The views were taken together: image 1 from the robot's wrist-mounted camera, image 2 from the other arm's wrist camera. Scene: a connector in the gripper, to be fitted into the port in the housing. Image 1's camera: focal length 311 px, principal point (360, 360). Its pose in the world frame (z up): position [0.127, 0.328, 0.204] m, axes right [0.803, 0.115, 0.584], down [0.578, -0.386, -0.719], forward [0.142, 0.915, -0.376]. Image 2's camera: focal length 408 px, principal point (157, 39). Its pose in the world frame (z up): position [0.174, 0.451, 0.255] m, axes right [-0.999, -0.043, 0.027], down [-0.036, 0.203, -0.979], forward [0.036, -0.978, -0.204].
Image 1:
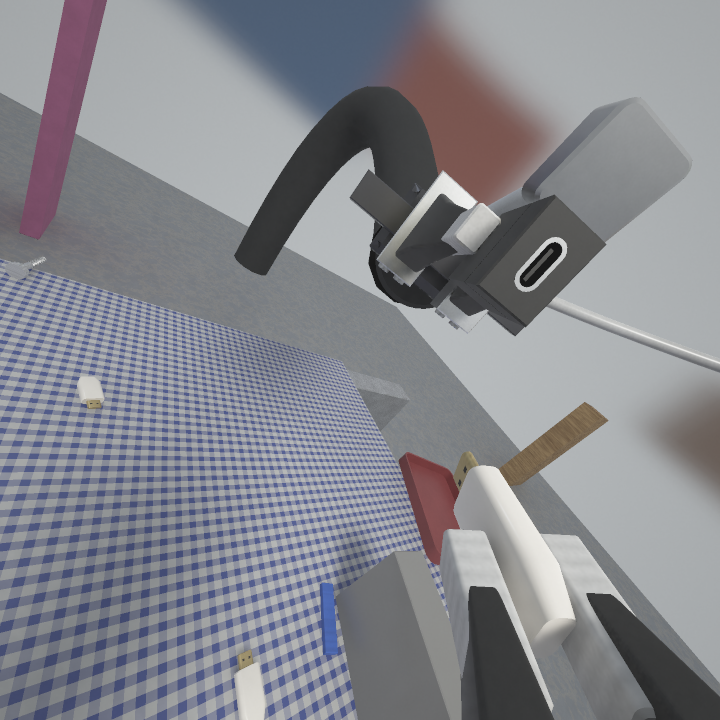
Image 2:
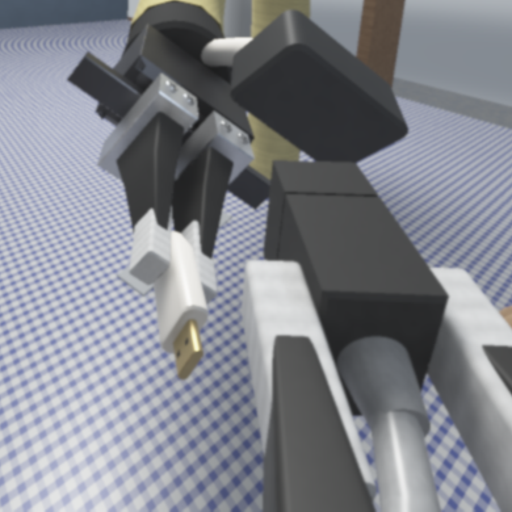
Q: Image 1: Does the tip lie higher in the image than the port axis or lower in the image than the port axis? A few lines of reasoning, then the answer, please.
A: Tip at (462, 465), port at (540, 265)
Gap along the axis ≈ 0.6 mm
Pushed straight in, it lands at (461, 463)
Its miss has a component of 199.3 px toward the bottom of the picture
Scale that way ≈ 4.73 px/mm
Offset = 199.3 / 4.73 = 42.1 mm
So: lower
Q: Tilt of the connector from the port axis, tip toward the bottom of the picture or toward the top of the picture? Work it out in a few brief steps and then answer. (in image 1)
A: Tip at (462, 465)
30 mm back along its center line: (544, 628)
If it were straight, that would be at (523, 612)
The difference has a component of 17.7 px toward the bottom of the picture
At about 5.49 px/mm, that's 17.7 / 5.49 = 3.2 mm
Its rear end leans asin(3.2 / 30) = 6° that way, so its tip points toward the top of the picture
So: up
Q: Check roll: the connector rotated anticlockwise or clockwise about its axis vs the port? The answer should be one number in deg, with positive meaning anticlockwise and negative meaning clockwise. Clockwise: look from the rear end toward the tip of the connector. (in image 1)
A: +27
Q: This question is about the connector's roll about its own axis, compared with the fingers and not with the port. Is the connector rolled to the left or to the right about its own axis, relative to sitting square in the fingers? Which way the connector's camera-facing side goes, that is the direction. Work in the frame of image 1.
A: right
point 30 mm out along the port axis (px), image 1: (712, 271)
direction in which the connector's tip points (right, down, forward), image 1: [-0.06, -0.41, 0.91]
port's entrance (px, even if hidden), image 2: (306, 208)
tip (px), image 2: (190, 366)
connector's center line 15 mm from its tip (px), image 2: (178, 299)
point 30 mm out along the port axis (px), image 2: (268, 119)
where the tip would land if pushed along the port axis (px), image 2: (190, 369)
